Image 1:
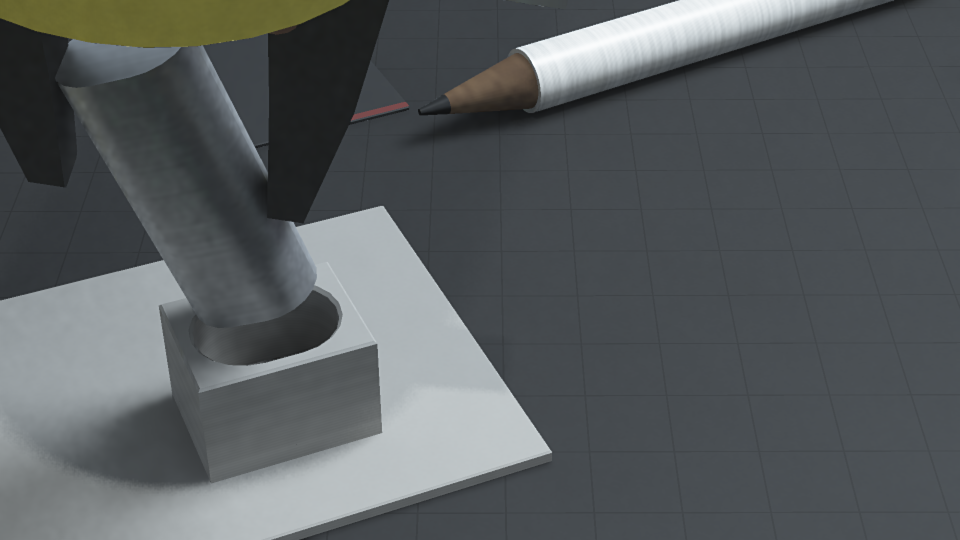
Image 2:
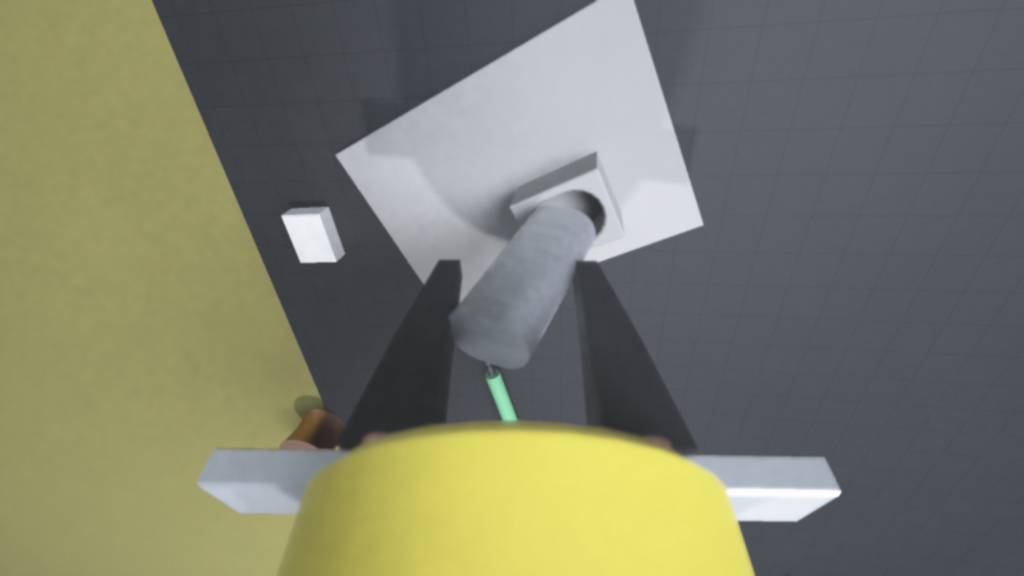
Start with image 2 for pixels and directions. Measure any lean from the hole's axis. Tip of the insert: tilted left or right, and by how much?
Right by 15°
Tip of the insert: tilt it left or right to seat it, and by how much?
Left by 15°
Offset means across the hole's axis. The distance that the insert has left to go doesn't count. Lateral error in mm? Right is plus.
-1.1 mm
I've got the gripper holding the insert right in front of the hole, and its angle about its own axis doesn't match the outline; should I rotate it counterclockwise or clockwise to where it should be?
Rotate it 27° counterclockwise.
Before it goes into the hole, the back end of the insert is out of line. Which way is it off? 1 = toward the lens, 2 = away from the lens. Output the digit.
2
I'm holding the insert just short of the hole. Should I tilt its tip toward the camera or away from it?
Away from the camera.
